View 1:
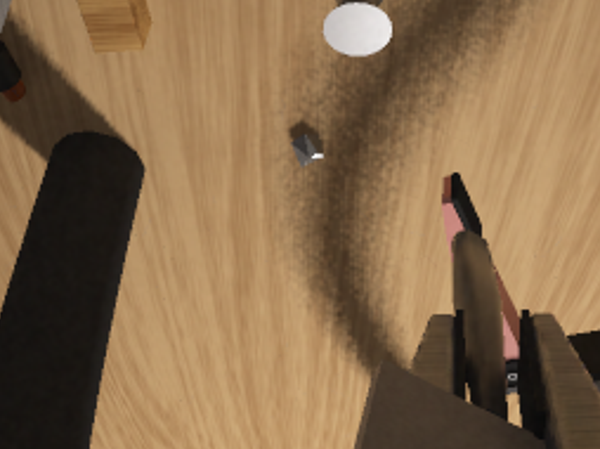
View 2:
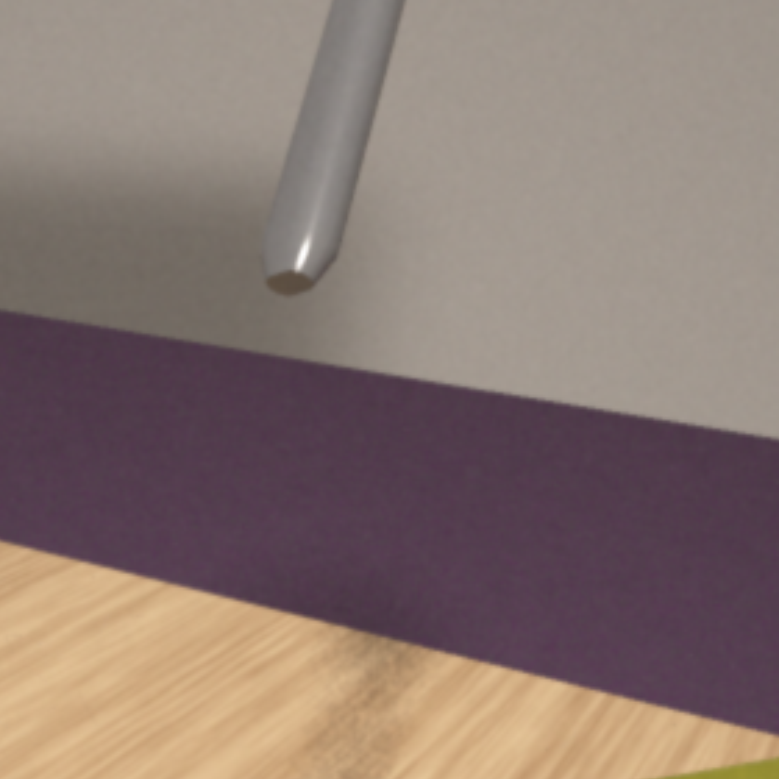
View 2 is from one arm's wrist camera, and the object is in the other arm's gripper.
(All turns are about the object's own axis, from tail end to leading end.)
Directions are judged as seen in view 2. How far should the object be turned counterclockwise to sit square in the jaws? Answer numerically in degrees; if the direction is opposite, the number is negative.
-29
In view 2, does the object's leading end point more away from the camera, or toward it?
toward
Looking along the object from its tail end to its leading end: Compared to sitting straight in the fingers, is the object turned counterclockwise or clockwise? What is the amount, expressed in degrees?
clockwise, 29 degrees
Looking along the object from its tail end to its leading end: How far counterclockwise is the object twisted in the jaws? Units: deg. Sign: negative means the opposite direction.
-29
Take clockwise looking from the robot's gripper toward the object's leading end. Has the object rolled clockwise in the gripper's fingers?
yes
